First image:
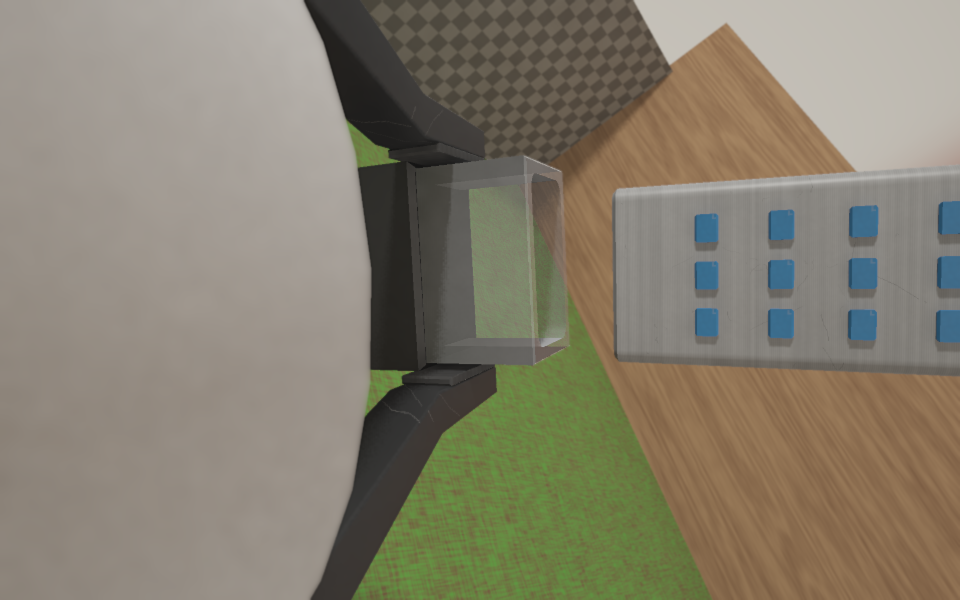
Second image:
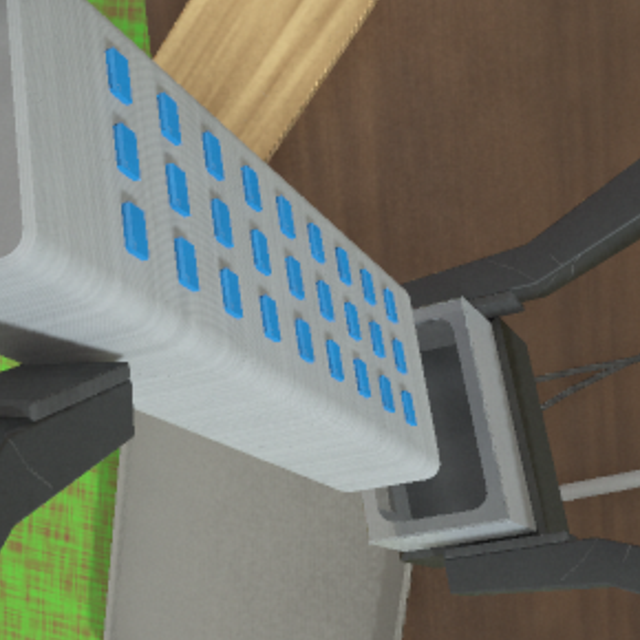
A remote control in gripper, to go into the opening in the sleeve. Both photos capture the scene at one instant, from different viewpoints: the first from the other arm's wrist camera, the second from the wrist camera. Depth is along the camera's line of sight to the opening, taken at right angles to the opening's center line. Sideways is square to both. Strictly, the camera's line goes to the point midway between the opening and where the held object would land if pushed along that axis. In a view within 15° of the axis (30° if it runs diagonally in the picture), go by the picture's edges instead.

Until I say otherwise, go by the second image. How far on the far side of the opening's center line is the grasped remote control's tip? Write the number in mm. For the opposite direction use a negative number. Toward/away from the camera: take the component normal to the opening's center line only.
+5
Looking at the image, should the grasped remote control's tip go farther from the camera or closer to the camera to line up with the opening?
closer
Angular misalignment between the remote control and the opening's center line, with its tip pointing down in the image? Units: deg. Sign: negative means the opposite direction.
+1.1
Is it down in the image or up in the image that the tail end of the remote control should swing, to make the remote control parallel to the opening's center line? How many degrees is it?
1.1° down
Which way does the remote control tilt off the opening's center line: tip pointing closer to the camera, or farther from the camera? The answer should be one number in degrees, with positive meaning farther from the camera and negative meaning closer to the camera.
-0.8
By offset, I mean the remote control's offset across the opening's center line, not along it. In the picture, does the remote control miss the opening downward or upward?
It misses upward in the picture.
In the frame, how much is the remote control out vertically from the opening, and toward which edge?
1 mm, toward the top edge
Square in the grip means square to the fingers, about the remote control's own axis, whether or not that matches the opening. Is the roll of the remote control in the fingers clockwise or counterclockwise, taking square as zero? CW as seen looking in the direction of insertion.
counterclockwise
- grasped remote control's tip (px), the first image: (621, 275)
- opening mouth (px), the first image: (550, 260)
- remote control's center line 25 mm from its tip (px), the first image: (755, 273)
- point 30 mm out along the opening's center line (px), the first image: (701, 252)
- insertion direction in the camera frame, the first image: [-0.92, 0.02, 0.40]
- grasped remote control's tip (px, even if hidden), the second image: (372, 388)
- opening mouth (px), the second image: (415, 418)
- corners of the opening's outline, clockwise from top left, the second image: (346, 337), (450, 314), (490, 507), (380, 525)
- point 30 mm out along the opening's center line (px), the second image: (365, 391)
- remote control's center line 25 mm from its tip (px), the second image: (325, 358)
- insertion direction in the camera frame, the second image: [0.48, 0.27, 0.84]
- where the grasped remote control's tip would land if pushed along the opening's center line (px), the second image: (395, 401)
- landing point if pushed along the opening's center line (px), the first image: (555, 277)
